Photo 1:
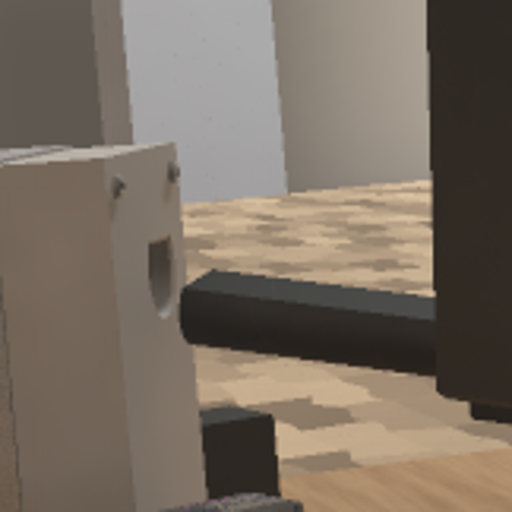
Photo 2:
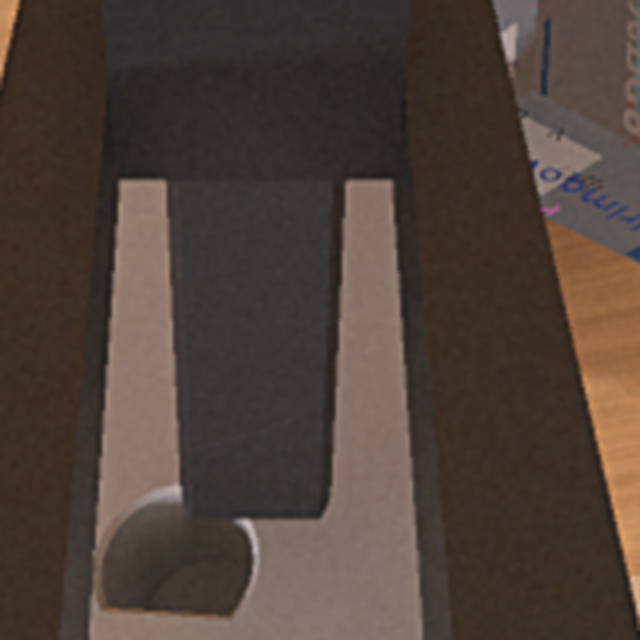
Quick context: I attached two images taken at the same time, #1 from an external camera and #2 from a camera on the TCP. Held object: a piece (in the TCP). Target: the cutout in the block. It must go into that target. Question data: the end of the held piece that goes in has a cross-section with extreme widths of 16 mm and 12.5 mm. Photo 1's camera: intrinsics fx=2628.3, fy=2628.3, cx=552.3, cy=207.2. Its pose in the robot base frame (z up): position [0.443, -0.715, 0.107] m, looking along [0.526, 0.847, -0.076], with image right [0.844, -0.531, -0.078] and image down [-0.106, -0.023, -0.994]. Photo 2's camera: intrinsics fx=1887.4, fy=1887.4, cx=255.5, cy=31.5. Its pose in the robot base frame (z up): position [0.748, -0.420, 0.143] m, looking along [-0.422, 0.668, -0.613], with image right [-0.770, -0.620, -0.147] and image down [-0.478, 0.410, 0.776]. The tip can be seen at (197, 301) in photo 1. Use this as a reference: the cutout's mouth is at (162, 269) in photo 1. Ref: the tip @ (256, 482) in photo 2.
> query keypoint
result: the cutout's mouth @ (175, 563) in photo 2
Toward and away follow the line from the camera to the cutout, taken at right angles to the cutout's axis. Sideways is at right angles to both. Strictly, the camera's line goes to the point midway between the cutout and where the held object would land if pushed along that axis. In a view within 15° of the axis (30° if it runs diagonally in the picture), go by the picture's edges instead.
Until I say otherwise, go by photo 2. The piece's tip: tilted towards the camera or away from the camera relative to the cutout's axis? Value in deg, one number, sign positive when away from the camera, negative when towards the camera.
-2
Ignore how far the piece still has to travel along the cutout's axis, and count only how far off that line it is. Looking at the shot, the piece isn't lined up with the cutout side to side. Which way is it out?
Right
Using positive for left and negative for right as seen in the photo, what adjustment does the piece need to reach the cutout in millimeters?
+11 mm
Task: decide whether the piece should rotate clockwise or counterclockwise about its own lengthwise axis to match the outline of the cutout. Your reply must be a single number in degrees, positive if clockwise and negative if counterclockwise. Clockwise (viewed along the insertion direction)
9
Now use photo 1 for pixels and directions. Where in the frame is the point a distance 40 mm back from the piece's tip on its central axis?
(399, 328)
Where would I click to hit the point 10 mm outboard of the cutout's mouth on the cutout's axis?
(213, 266)
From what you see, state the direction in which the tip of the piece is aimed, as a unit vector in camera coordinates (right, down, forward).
[-0.95, -0.11, 0.29]
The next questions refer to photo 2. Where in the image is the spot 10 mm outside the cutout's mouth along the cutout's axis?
(152, 523)
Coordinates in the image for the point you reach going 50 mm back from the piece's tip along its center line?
(256, 150)
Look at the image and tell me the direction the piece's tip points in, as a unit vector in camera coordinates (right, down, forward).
[0.00, 0.74, 0.67]
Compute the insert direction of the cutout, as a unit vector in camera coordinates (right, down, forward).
[0.20, 0.63, 0.75]
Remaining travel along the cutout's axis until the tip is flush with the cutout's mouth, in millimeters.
9 mm
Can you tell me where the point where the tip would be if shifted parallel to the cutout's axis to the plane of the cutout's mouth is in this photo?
(273, 520)
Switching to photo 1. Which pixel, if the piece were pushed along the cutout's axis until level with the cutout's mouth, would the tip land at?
(150, 304)
